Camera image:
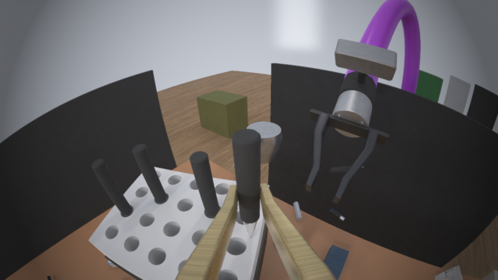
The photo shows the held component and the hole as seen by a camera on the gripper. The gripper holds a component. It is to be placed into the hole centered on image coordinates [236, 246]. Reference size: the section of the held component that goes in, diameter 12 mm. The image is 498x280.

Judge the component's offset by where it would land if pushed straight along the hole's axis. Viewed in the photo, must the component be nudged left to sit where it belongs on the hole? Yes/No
Yes

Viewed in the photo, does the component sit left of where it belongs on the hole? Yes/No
No

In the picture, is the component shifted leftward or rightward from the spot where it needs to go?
It's shifted rightward.

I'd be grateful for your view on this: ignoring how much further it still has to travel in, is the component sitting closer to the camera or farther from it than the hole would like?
farther

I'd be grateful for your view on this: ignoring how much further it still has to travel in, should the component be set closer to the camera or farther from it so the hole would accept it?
closer

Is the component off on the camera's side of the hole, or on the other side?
the other side
